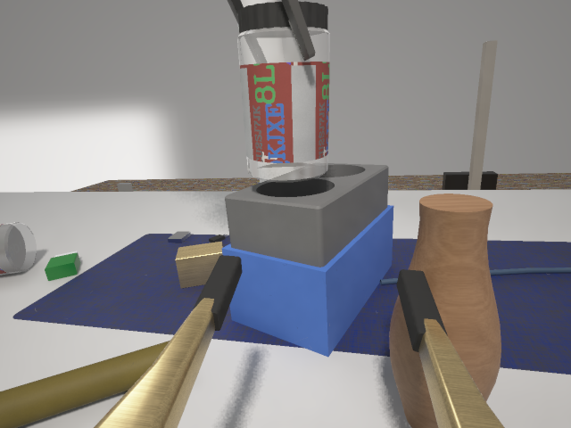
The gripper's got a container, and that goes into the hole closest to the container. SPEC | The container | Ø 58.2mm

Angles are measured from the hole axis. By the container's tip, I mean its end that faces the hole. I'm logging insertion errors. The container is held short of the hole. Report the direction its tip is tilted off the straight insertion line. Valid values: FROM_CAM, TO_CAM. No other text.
FROM_CAM
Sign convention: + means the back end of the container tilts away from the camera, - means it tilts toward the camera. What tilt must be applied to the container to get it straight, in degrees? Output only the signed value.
+5
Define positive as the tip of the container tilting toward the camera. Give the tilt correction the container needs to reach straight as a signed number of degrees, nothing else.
5
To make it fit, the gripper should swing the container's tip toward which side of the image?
Right
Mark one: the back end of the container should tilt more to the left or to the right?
left
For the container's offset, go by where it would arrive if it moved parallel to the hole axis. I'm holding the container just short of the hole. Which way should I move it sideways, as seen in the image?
Right.
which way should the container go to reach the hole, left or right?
right
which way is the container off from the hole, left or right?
left
